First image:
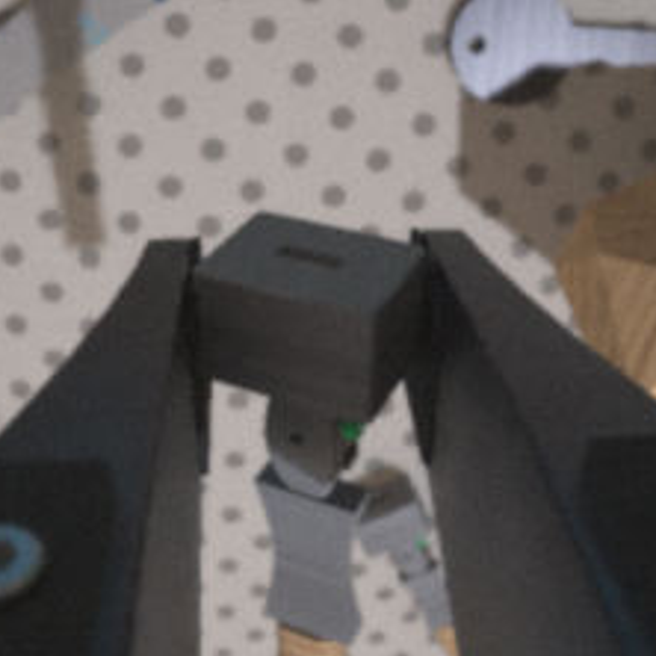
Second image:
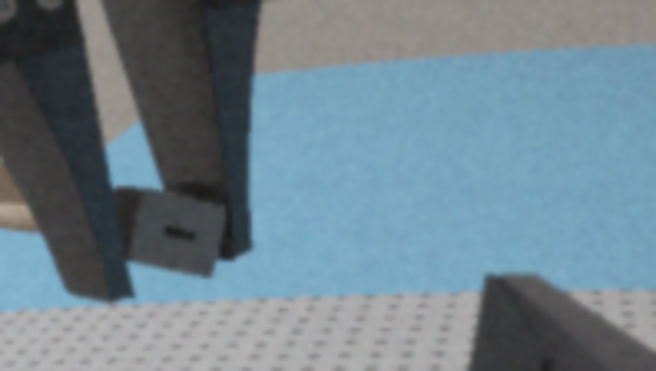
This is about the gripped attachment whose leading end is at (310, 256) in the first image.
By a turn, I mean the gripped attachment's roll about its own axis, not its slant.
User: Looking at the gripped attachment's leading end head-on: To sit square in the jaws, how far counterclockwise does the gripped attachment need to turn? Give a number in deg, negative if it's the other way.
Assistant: 29
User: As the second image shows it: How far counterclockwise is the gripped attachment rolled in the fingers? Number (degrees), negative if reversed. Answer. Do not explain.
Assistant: -29
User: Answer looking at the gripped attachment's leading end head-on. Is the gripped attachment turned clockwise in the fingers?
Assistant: Yes
